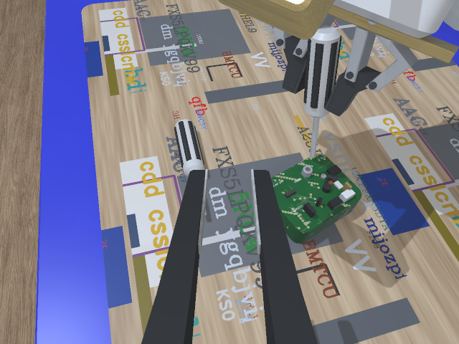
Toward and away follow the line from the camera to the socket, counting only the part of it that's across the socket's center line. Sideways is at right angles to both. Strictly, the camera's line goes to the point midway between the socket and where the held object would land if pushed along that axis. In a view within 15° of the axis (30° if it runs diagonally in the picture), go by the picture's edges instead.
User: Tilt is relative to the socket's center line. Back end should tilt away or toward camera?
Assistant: toward
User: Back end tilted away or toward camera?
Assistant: away
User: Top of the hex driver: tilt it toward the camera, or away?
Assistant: Toward
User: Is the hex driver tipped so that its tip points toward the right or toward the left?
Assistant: Its tip points toward the right.
